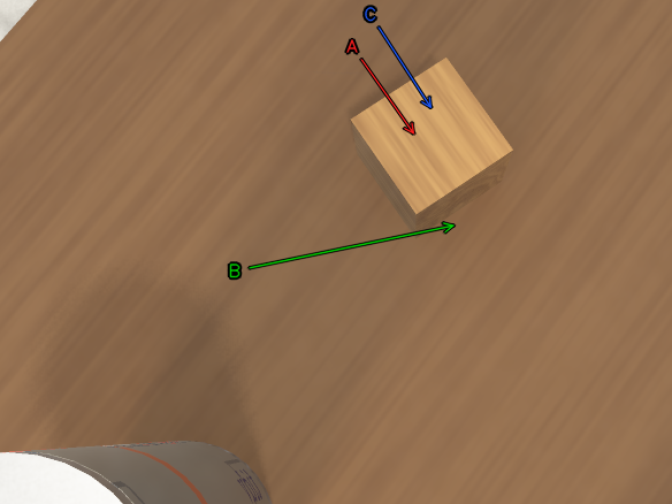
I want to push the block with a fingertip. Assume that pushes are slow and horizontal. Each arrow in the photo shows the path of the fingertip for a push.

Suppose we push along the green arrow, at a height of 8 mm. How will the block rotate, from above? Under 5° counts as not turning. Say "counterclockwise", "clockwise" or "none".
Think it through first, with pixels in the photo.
The push goes from (249, 267) to (453, 225).
In the photo, it goes mostly right.
The center of mass is at (430, 152). Projected to the push's height, it's at (429, 161).
The push's line passes below the center of mass.
Pushing right, below the center of mass, turns it counterclockwise.
Answer: counterclockwise
